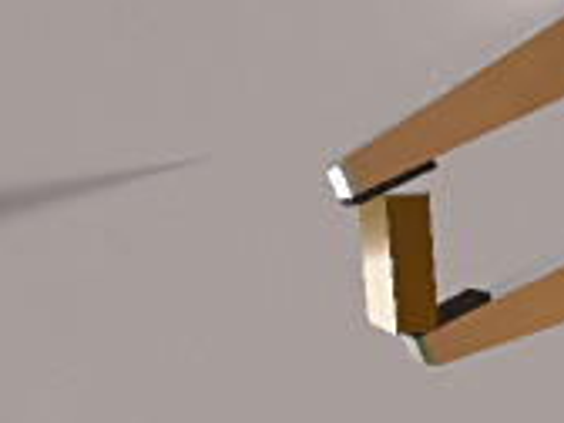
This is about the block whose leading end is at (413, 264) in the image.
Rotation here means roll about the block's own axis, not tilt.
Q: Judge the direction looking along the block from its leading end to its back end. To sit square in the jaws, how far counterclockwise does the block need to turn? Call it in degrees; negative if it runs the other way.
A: 20

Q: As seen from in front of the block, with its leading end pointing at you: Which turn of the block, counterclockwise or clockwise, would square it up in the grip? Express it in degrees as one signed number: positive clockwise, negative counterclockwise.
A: -20

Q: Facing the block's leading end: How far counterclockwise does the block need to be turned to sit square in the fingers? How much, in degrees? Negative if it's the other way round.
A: 20

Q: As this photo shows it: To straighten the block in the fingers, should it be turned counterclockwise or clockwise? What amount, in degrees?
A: 20° counterclockwise
